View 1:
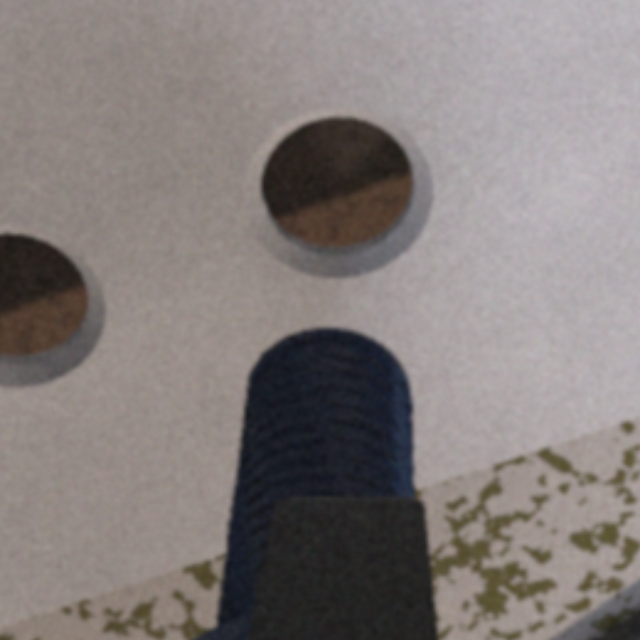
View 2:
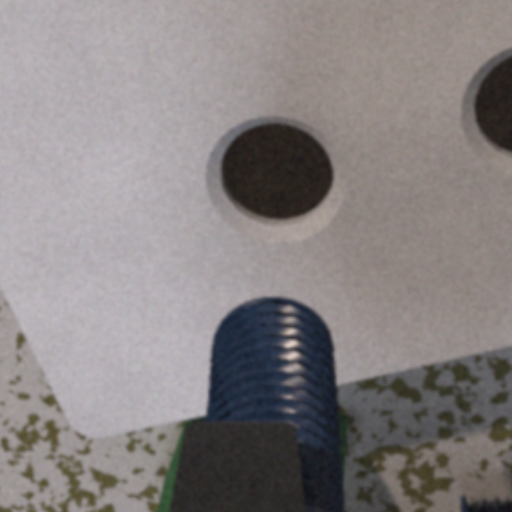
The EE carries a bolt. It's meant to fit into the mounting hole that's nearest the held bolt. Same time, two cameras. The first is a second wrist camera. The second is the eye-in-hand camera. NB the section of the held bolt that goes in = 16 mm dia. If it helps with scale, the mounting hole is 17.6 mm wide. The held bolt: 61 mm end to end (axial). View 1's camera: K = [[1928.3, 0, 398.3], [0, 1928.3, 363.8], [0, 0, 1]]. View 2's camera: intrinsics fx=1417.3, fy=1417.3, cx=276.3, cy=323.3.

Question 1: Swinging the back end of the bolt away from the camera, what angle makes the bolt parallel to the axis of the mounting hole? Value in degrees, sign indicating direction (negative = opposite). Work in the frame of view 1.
0

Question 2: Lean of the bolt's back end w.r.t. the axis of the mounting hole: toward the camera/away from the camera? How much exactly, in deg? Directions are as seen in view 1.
0 degrees

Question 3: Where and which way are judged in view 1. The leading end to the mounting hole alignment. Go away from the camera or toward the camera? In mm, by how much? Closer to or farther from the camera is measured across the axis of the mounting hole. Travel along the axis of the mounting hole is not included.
1.5 mm away

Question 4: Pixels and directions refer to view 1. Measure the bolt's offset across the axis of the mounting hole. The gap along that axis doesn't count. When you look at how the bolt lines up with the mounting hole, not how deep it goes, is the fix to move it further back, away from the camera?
Yes

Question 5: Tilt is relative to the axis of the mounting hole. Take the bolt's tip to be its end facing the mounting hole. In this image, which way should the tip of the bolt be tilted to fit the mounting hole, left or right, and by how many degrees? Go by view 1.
Left, 5 degrees

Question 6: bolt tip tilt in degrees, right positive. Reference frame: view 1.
5

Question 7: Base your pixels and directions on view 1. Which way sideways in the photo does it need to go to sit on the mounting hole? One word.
right

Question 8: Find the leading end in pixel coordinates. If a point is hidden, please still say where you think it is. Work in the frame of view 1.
(329, 395)

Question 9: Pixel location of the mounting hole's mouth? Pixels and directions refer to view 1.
(338, 195)

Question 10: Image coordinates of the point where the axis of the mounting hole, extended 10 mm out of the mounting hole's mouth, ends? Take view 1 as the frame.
(344, 236)

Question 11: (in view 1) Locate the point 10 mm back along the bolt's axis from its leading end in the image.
(326, 456)

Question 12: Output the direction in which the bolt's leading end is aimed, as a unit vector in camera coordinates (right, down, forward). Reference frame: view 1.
[0.00, -0.53, 0.85]

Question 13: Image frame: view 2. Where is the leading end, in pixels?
(272, 346)

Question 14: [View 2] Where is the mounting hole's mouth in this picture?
(275, 181)

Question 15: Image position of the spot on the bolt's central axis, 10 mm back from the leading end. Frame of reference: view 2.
(272, 391)

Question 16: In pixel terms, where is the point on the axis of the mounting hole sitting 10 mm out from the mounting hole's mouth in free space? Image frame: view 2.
(269, 212)

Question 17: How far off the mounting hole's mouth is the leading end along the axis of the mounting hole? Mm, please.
43.6 mm

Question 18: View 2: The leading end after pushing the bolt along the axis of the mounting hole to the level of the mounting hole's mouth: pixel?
(298, 189)

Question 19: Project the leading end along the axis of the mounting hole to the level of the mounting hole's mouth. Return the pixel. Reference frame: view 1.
(307, 186)
